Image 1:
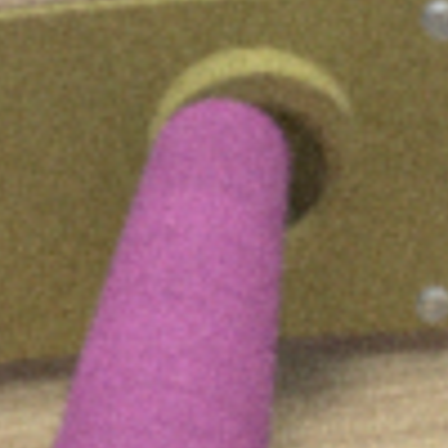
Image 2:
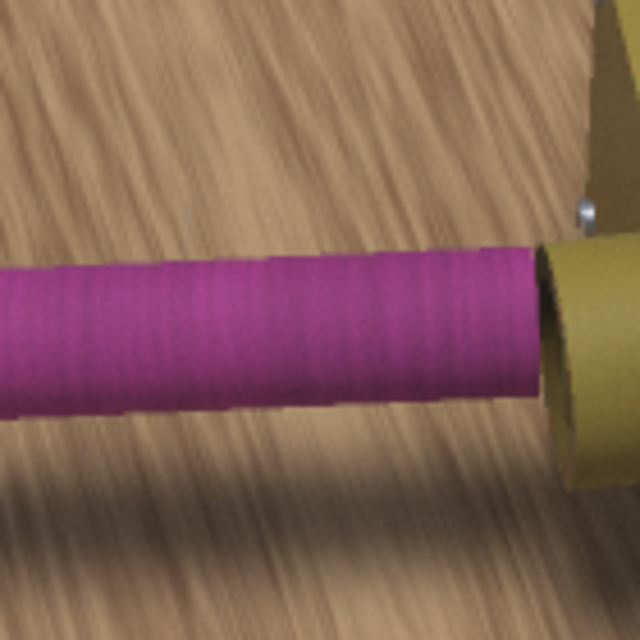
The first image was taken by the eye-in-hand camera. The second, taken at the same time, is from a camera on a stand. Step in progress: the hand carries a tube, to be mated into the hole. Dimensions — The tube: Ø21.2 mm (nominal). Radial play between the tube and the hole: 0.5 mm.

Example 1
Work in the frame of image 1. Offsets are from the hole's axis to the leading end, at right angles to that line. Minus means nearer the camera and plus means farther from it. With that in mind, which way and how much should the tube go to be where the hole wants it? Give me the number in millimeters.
+4 mm

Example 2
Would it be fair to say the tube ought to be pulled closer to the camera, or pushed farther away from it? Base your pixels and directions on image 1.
pushed

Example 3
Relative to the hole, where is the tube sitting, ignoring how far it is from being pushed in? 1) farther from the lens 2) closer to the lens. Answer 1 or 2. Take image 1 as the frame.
2

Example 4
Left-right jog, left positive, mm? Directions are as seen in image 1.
-6 mm

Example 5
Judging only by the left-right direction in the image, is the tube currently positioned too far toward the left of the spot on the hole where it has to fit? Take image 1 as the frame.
Yes

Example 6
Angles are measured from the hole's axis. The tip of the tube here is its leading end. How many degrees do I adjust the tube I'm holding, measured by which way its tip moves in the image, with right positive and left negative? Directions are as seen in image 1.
-6°
